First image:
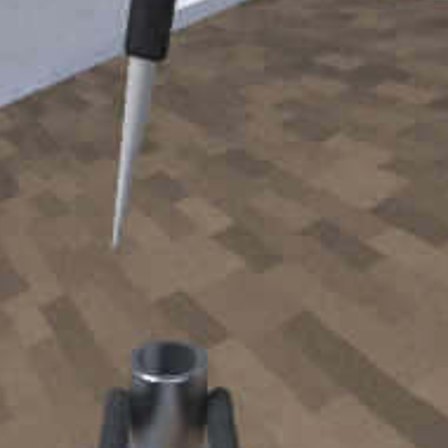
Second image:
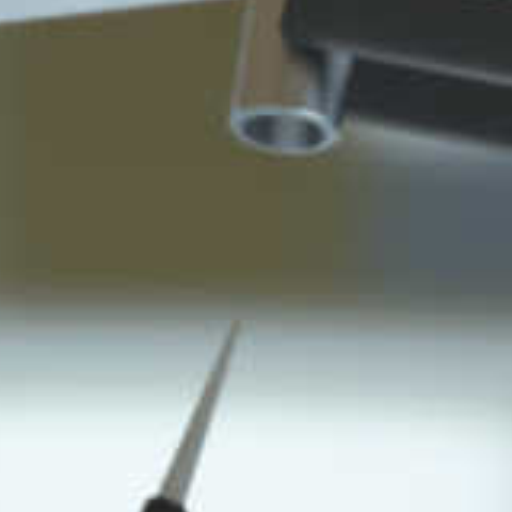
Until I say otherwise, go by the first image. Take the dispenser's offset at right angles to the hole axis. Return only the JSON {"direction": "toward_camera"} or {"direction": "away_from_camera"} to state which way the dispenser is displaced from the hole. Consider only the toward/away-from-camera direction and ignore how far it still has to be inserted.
{"direction": "away_from_camera"}

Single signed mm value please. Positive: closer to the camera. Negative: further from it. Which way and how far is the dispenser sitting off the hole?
-2.7

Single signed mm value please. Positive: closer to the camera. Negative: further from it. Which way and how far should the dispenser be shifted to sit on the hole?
2.7

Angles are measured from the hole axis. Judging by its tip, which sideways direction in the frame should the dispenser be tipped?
Right

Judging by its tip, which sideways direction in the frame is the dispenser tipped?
Left

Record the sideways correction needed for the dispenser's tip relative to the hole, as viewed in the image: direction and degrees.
Right, 11°

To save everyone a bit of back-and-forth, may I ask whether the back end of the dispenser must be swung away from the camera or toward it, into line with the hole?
Toward

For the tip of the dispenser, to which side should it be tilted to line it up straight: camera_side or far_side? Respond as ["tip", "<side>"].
["tip", "far_side"]

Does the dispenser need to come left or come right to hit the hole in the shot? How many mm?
Right, 10.3 mm

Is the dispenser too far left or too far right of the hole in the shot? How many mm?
Left, 10.3 mm
